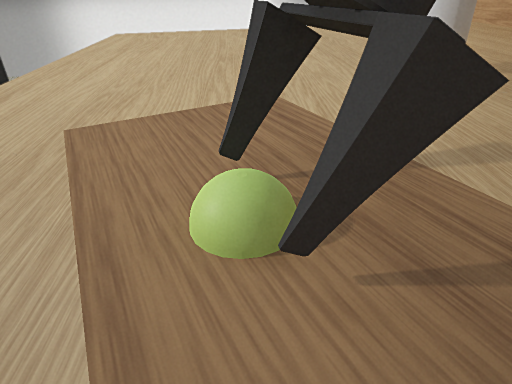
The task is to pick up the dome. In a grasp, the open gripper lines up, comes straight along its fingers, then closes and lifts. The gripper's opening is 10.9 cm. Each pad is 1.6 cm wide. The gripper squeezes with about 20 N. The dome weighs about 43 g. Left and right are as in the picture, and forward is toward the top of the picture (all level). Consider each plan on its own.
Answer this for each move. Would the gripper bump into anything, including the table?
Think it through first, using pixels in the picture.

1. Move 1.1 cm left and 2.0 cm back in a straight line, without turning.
Path of the gripper's tip: [253, 194] to [232, 214]
Height above the table: 1.8 cm to 1.8 cm
Nothing is in the way.
Answer: No

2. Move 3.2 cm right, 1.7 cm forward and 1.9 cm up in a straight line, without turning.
Path of the gripper's tip: [253, 194] to [306, 152]
Height above the table: 1.8 cm to 3.7 cm
Nothing is in the way.
Answer: No

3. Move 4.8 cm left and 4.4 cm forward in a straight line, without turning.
Path of the gripper's tip: [253, 194] to [183, 163]
Height above the table: 1.8 cm to 1.8 cm
After 3.0 cm, a finger hits the dome at [258, 228].
Answer: Yes

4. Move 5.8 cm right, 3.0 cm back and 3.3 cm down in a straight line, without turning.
Path of the gripper's tip: [253, 194] to [359, 270]
Height above the table: 1.8 cm to -1.5 cm
After 3.3 cm, a finger hits the table at [274, 187].
Answer: Yes

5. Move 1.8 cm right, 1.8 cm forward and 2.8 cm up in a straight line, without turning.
Path of the gripper's tip: [253, 194] to [281, 137]
Height above the table: 1.8 cm to 4.6 cm
Nothing is in the way.
Answer: No
